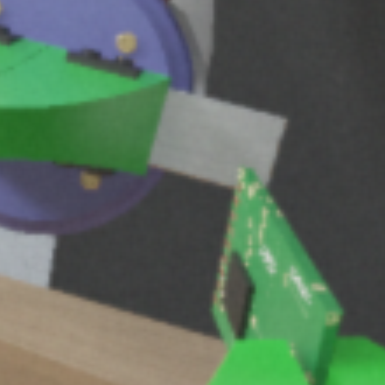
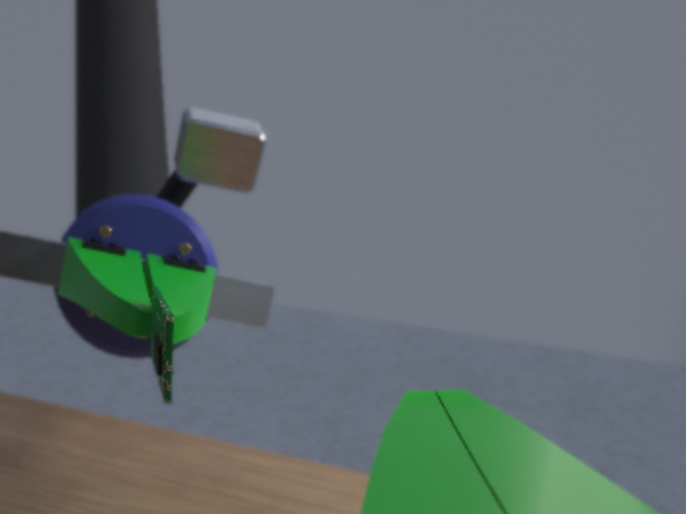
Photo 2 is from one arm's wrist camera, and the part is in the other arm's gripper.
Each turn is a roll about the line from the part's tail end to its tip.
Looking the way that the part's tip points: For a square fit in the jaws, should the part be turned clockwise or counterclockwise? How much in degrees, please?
10° counterclockwise

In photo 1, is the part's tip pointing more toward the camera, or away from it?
away

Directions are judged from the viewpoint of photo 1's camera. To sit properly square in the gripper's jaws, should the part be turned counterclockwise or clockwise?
counterclockwise

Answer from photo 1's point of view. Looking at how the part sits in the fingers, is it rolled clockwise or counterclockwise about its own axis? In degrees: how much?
10° clockwise

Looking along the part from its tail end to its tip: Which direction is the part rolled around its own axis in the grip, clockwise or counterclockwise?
clockwise
